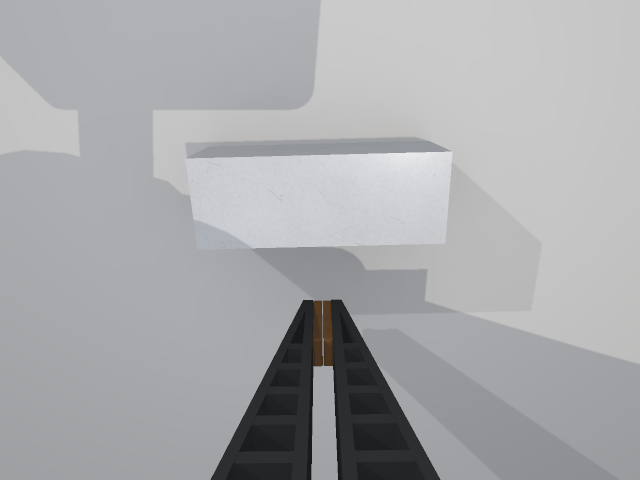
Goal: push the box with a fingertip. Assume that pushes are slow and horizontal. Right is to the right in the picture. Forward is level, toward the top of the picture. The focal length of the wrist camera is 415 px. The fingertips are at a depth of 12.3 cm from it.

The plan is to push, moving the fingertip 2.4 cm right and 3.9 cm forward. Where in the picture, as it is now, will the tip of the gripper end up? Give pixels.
[415, 181]

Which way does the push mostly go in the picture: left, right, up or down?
up

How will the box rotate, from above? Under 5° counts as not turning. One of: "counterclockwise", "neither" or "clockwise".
counterclockwise

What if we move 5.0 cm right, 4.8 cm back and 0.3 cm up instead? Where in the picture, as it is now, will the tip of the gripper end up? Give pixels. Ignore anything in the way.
[473, 446]

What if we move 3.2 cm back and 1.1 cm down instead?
[322, 378]

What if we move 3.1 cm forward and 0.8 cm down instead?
[322, 202]
